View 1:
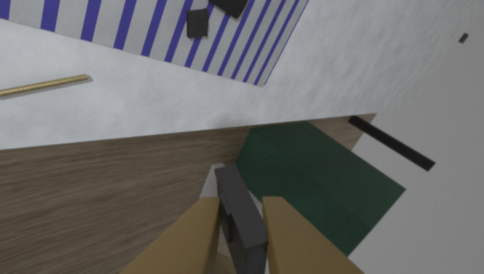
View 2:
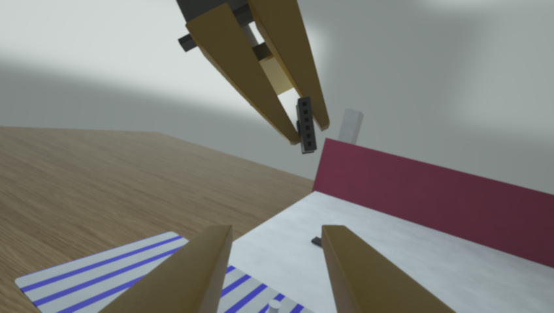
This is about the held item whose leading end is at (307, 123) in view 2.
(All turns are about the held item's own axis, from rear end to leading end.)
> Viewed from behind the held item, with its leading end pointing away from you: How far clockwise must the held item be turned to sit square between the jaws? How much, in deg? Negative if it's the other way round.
19.5
